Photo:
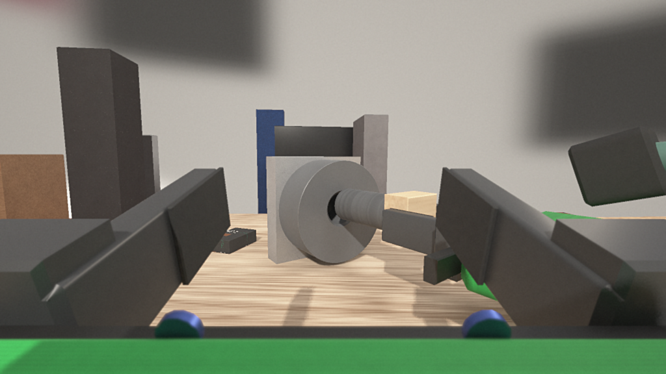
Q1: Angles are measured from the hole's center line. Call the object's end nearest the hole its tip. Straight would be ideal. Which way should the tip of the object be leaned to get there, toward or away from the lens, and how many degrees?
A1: Away from the lens, 4°
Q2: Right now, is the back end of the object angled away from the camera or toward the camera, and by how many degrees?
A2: Away from the camera, 4 degrees
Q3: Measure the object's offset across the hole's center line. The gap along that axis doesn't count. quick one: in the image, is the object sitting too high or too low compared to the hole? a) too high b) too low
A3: a
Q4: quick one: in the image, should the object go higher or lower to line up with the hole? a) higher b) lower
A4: b
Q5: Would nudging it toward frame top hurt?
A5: Yes
